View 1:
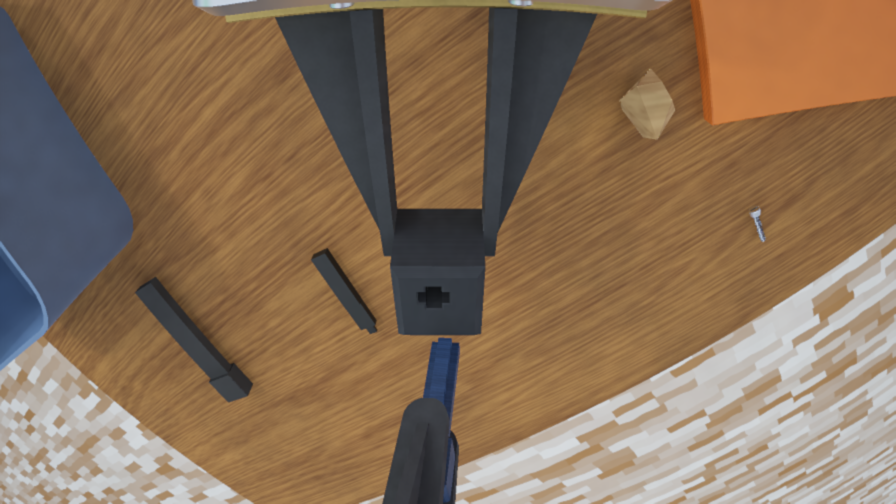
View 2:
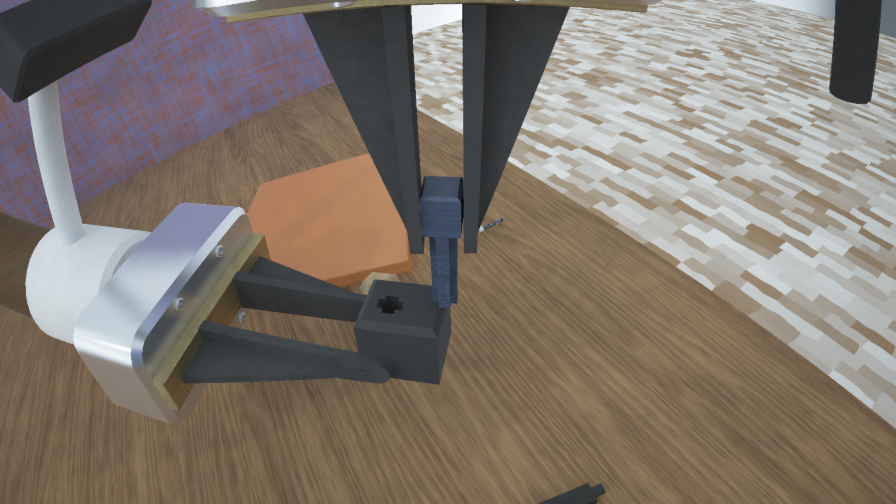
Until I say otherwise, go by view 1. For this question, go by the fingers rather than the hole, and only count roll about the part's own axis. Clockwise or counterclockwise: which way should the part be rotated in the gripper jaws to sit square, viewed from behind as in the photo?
Counterclockwise

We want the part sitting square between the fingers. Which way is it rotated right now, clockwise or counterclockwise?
Right now it's rotated clockwise, by 5°.

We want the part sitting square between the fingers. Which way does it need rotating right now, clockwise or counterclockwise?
It needs rotating counterclockwise, by 5°.

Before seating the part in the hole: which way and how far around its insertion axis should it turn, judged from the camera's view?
clockwise 4°

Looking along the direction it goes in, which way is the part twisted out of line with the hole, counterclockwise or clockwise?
It's twisted 4° counterclockwise out of line.

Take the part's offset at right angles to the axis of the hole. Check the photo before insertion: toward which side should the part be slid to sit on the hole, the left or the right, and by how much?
The left, 4.0 mm

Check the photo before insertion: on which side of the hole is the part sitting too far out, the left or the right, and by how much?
The right, 4.0 mm

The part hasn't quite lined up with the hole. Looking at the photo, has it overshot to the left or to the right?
It has overshot to the right.

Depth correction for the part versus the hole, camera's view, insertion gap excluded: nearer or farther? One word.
nearer

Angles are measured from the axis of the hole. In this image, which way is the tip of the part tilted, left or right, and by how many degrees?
Right, 6 degrees

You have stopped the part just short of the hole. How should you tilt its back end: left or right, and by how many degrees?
Right, 6°

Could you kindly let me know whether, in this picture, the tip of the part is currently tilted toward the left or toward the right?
The tip is tilted toward the right.
